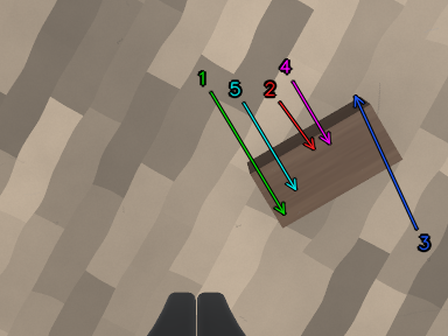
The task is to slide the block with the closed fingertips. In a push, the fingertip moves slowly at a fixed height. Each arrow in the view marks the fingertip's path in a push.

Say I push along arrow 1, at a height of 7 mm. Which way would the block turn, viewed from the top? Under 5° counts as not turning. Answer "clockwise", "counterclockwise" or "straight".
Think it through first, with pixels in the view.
The push goes from (211, 92) to (283, 213).
In the view, it goes mostly down.
The center of mass is at (322, 161).
The push's line passes left of the center of mass.
Pushing down, left of the center of mass, turns it counterclockwise.
Answer: counterclockwise
